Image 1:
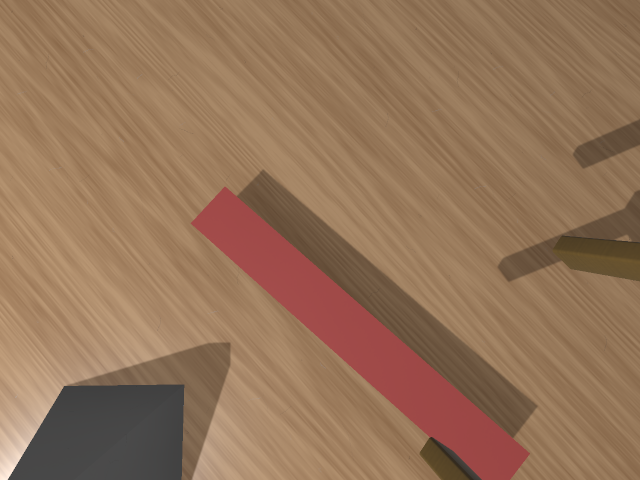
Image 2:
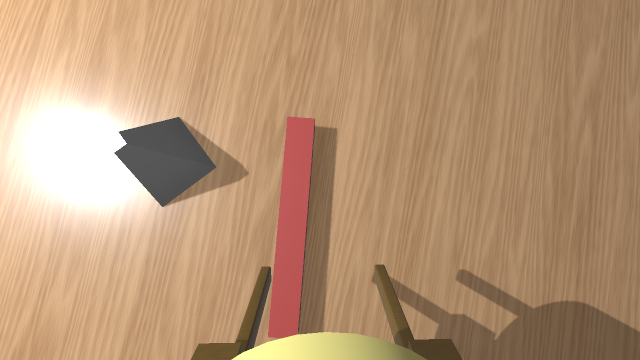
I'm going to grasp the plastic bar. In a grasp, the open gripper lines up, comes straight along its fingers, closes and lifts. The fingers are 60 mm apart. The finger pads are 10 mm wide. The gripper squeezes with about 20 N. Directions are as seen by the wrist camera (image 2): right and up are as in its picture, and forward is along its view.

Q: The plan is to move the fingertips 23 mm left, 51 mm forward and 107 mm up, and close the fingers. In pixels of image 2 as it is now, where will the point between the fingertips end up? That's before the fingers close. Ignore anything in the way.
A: (291, 108)

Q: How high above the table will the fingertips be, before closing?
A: 45 mm

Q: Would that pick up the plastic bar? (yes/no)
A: no

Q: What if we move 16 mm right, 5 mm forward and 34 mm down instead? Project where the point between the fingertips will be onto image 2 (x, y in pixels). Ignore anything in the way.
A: (350, 326)

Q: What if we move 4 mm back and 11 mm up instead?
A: (322, 255)

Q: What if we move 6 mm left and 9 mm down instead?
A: (312, 288)

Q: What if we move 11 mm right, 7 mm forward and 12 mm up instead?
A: (340, 249)

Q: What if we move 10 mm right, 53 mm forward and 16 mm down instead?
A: (335, 273)

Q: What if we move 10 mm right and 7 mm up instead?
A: (340, 260)

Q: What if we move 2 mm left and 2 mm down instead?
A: (318, 275)

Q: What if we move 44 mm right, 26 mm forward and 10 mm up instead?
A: (388, 245)
